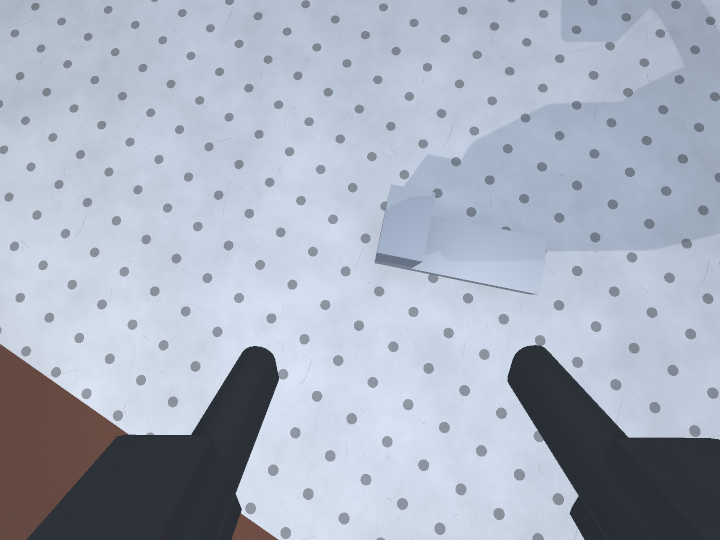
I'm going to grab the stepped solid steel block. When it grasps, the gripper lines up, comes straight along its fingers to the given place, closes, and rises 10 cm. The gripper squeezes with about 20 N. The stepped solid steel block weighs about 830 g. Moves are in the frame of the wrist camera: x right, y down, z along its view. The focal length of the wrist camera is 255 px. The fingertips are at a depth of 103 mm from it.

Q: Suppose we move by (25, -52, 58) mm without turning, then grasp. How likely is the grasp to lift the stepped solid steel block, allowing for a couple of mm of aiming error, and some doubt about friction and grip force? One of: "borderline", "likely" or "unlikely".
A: borderline

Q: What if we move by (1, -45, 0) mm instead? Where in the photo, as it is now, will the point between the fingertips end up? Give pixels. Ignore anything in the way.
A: (395, 253)

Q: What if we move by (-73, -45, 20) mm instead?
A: (235, 257)
